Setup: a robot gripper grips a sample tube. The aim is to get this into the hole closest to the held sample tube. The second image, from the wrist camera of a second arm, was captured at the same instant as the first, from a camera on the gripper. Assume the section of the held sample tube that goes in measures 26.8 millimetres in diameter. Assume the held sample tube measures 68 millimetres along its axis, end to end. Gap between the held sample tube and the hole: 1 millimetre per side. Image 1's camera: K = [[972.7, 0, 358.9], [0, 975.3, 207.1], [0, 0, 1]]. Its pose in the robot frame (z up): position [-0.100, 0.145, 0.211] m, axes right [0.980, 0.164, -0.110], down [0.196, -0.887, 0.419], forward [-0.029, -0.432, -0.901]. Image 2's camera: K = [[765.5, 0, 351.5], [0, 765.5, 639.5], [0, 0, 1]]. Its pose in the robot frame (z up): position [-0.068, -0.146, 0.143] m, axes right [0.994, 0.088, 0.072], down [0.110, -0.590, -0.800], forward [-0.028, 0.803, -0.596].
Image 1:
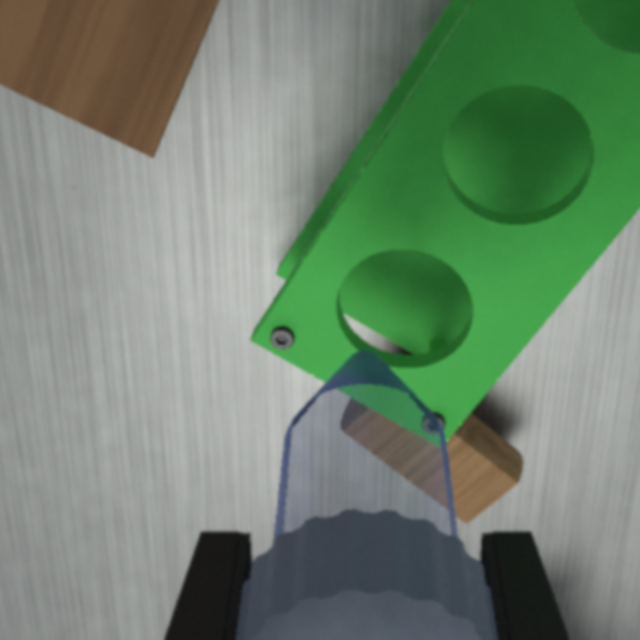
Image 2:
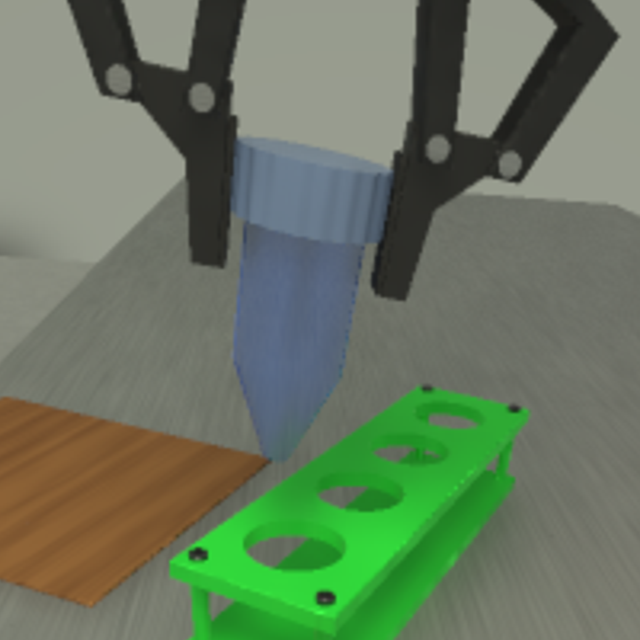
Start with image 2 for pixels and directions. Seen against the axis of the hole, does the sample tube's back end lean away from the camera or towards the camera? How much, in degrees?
towards, 1°

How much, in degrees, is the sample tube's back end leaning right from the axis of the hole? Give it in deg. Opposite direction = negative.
+6

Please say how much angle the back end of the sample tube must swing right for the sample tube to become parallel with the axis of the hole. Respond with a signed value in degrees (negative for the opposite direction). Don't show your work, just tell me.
-6

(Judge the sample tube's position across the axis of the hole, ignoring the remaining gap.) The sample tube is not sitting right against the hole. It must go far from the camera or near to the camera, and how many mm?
Near to the camera, by 2.5 mm.

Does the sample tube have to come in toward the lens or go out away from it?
in

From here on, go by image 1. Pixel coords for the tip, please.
(364, 365)

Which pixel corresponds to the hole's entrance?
(404, 310)

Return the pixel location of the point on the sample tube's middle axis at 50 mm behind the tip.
(366, 574)

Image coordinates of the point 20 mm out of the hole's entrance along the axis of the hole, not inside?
(397, 364)

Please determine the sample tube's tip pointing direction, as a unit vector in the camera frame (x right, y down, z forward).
[0.00, -0.44, 0.90]

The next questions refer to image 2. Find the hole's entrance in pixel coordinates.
(295, 544)

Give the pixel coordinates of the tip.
(275, 456)

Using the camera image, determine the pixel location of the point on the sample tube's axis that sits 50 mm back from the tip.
(303, 248)

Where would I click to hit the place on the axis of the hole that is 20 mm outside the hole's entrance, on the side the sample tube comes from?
(297, 478)

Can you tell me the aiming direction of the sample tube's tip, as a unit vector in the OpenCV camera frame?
[-0.18, 0.78, 0.59]

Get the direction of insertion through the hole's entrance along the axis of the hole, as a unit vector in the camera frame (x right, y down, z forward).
[-0.07, 0.80, 0.60]

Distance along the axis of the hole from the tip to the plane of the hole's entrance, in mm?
24.8 mm

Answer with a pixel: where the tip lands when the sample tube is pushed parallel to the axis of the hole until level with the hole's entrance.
(274, 539)

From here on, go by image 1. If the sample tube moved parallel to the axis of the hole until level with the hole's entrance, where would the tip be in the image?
(376, 298)

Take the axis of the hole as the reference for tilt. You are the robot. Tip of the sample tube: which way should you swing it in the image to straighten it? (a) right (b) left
a

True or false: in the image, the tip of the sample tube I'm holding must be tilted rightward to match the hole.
True

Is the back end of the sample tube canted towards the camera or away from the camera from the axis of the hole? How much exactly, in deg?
0°
